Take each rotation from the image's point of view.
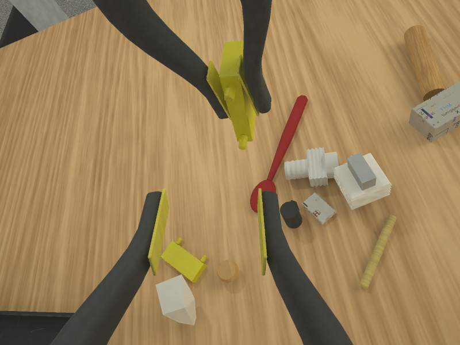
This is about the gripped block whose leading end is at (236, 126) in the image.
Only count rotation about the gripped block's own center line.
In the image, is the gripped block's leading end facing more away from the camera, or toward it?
toward
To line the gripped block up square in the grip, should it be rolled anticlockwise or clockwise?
anticlockwise
